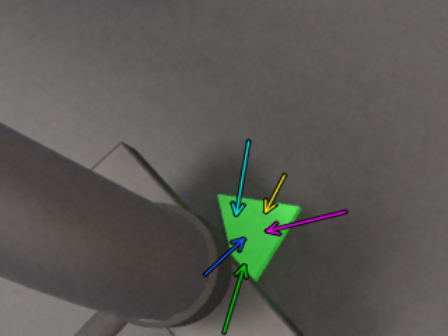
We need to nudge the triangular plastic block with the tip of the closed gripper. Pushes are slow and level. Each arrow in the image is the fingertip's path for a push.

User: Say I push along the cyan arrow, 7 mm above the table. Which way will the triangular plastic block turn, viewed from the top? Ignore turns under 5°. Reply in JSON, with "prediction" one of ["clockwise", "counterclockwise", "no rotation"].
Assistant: {"prediction": "counterclockwise"}
